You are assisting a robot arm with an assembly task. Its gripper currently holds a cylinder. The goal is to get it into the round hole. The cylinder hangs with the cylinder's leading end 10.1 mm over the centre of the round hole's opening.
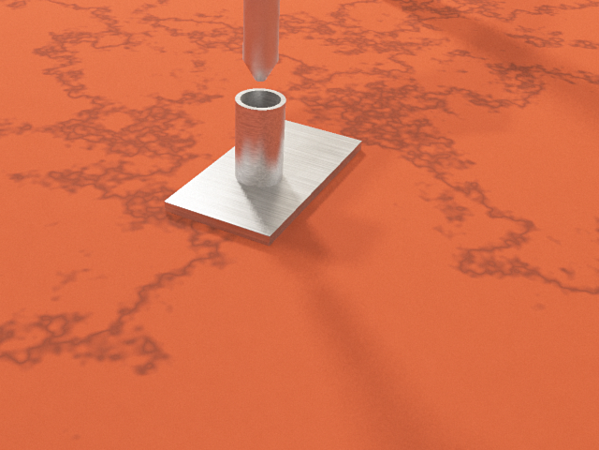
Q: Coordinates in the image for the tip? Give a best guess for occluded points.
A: (260, 79)

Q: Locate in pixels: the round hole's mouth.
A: (260, 98)

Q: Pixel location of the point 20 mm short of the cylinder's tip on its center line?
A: (261, 36)

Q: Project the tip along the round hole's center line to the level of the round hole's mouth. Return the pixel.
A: (259, 100)

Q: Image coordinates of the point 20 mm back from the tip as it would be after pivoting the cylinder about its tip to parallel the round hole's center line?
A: (261, 36)

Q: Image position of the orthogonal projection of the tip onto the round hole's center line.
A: (261, 78)

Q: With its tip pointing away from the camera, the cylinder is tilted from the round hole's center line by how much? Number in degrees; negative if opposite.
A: 0
